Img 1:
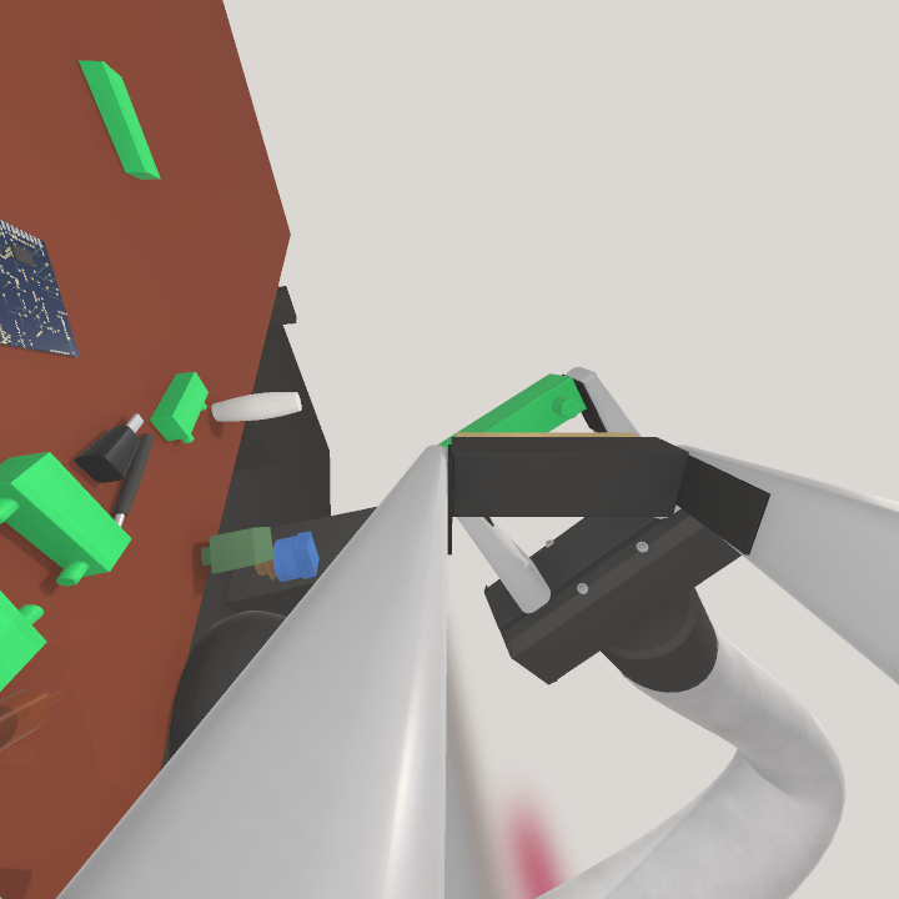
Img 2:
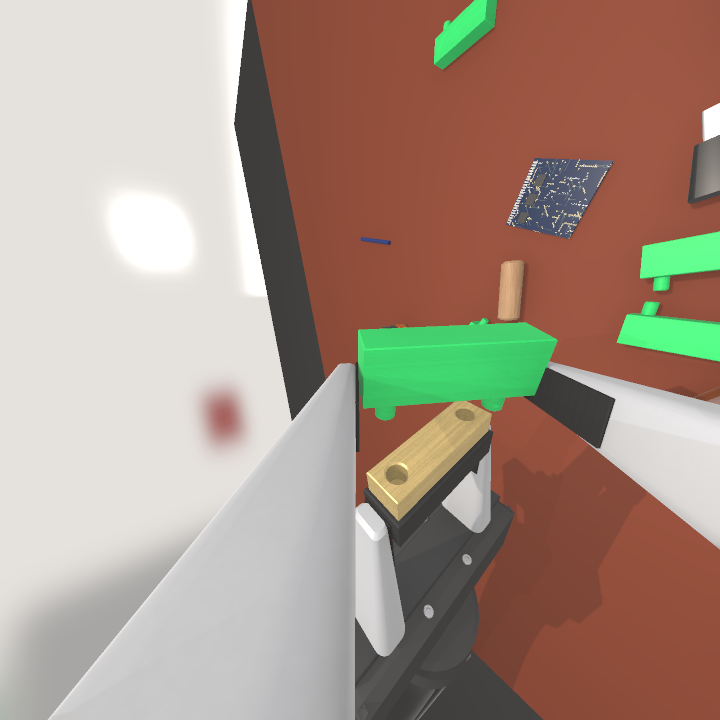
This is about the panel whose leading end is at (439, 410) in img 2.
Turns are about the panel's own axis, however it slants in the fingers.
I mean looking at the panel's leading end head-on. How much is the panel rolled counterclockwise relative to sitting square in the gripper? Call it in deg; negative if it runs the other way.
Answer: -6
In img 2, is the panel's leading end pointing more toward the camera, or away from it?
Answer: away
